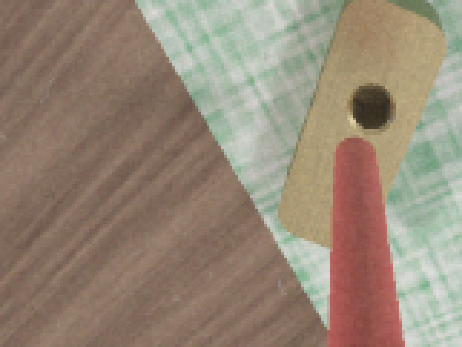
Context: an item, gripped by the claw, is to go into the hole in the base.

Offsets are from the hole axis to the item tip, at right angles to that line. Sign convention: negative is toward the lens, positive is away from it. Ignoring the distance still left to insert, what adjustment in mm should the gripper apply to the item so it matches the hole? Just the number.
1.9
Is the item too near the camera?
Yes
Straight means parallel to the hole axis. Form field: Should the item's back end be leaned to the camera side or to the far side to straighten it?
The back end should be leaned 7° to the far side.
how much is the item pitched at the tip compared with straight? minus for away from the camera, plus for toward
-7°
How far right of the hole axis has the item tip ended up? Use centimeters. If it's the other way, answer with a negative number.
-0.33
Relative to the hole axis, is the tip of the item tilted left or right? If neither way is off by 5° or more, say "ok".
ok
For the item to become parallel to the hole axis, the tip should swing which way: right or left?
Right
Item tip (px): x=355, y=158
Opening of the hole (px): x=371, y=109
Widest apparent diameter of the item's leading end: 44 px
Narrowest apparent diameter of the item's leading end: 42 px
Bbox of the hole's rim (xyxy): [350, 88, 391, 130]
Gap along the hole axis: 4.31 cm
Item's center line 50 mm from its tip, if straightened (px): x=348, y=255
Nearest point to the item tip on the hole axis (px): x=369, y=168
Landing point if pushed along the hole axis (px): x=359, y=101
